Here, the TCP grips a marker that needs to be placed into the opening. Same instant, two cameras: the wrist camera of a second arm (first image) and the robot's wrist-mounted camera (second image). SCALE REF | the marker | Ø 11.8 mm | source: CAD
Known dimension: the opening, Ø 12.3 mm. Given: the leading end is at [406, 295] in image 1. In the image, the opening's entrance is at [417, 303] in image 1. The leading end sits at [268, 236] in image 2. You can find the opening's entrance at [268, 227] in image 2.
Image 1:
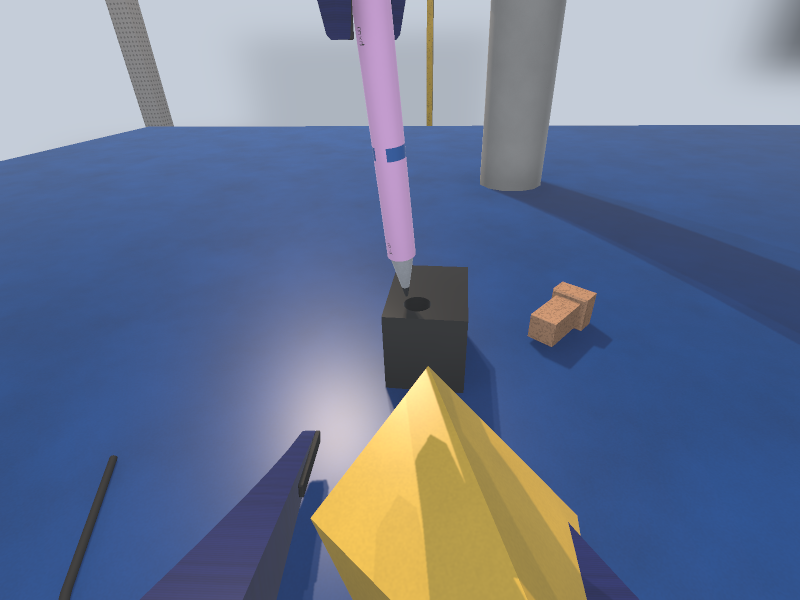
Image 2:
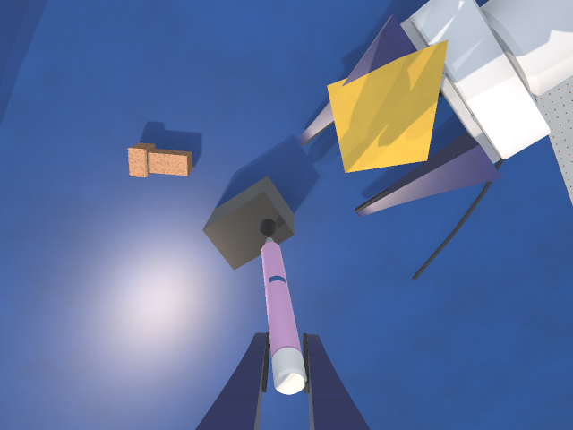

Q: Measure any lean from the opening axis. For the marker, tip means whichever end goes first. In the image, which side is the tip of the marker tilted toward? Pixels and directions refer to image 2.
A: Left
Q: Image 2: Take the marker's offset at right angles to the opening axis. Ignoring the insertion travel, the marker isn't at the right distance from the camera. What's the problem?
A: It's too far from the camera.
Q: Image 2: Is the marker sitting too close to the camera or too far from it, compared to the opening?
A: Too far
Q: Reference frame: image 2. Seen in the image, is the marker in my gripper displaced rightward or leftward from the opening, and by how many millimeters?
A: Rightward, 1.4 mm
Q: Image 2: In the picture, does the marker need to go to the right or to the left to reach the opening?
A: It needs to go to the left.
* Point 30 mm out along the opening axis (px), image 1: [416, 241]
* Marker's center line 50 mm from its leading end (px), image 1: [393, 188]
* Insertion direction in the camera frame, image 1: [0.03, 0.86, 0.51]
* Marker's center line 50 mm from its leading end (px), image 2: [274, 274]
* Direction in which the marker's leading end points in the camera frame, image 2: [-0.11, -0.35, 0.93]
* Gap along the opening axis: 2.4 mm
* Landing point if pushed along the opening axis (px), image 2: [269, 235]
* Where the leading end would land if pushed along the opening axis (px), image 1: [406, 300]
